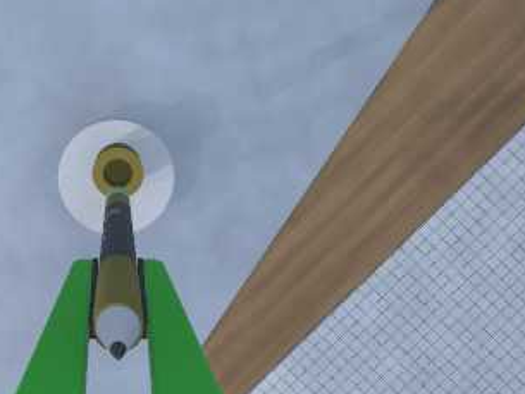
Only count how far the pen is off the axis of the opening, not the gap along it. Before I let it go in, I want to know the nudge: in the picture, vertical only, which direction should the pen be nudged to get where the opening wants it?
Up

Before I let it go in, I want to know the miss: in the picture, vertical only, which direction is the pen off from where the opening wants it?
Down

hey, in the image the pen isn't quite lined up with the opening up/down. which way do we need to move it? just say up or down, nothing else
up
